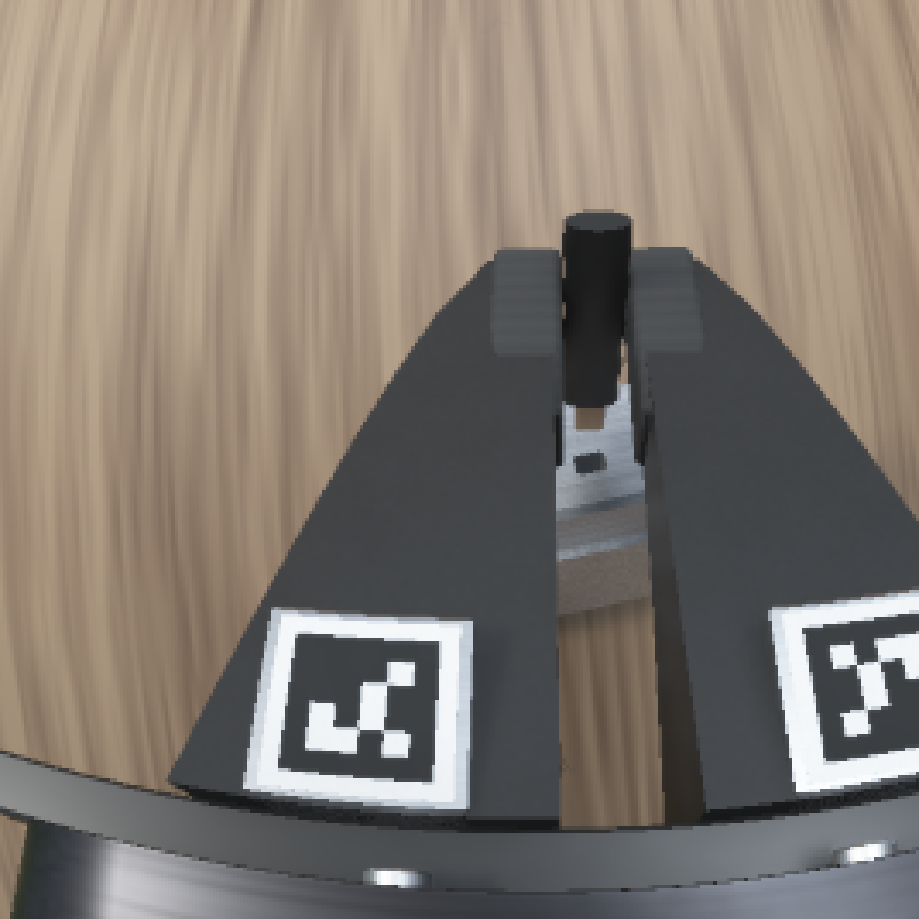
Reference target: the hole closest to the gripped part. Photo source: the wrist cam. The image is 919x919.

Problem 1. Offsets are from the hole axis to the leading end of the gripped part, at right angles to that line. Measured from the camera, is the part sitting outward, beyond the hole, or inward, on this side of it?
Outward
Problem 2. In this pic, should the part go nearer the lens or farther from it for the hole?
Nearer
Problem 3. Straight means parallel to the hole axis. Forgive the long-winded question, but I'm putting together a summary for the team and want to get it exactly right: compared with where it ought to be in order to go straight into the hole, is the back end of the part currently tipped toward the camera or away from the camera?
Toward
